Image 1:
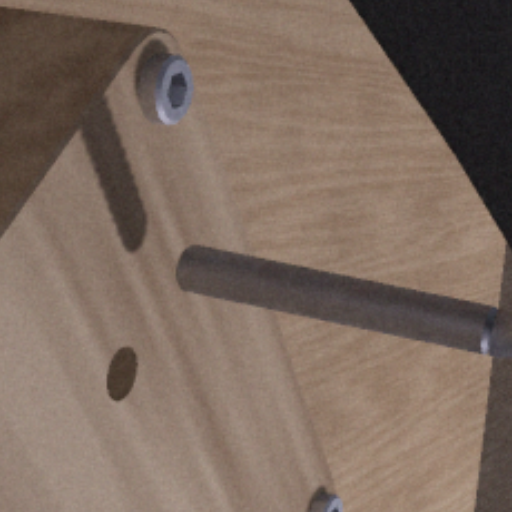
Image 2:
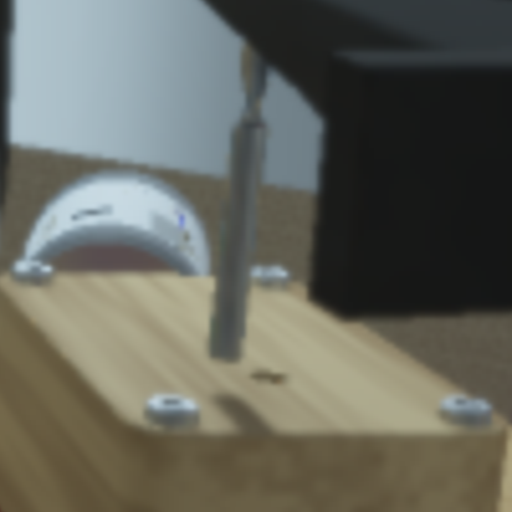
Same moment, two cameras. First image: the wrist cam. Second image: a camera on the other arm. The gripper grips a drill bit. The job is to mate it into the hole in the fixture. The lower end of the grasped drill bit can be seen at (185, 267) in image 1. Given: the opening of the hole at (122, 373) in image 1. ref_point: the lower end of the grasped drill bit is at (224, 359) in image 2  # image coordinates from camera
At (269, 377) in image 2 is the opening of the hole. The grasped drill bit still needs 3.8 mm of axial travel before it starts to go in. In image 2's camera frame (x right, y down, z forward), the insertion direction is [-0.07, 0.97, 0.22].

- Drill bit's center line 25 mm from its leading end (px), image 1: (455, 323)
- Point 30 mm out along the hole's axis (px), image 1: (449, 427)
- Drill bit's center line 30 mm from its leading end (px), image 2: (252, 108)
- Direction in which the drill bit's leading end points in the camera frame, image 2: [-0.09, 0.98, 0.18]
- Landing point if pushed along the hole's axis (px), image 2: (221, 390)
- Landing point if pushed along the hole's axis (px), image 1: (145, 260)
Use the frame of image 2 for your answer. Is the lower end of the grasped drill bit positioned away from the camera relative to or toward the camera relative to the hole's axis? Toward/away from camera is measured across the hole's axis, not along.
Toward
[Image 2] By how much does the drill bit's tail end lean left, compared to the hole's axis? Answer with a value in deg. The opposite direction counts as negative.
-1.0
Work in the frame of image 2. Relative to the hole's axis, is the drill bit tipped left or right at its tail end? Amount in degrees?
Right, 1.0°
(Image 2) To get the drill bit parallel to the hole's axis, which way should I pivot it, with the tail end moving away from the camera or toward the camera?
Toward
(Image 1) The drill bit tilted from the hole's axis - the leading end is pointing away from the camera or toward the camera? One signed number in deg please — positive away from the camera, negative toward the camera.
-0.6
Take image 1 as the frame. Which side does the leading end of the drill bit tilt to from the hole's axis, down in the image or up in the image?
Up
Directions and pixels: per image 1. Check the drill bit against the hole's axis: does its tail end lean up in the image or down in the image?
Down
